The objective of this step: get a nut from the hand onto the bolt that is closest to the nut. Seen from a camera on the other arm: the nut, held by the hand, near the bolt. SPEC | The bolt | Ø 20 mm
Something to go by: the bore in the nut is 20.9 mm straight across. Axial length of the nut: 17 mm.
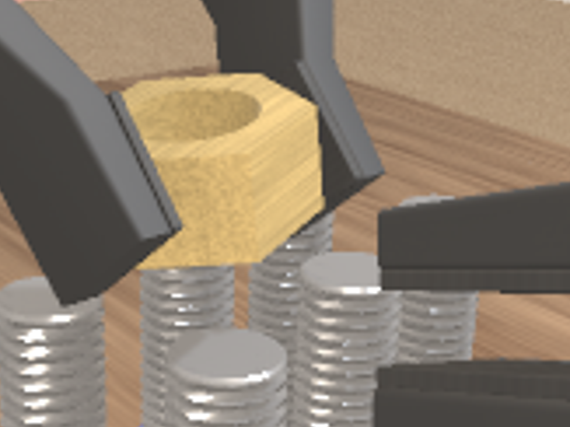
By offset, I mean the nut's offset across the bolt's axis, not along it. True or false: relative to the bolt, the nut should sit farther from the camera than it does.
False
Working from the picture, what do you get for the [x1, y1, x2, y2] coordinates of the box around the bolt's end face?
[168, 327, 283, 378]
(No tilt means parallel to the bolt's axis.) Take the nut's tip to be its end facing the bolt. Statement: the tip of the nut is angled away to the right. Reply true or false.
true
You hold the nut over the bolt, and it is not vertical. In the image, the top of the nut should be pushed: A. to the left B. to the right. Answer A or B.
B
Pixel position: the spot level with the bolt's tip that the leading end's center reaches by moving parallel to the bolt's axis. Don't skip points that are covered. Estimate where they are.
(201, 337)
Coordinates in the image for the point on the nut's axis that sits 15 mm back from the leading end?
(192, 126)
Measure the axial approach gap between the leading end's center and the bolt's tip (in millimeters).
21 mm
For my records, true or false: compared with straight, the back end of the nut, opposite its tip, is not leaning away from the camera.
True
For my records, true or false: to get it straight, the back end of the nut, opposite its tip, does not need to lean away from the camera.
False
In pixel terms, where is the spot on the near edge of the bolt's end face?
(226, 378)
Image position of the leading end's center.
(203, 216)
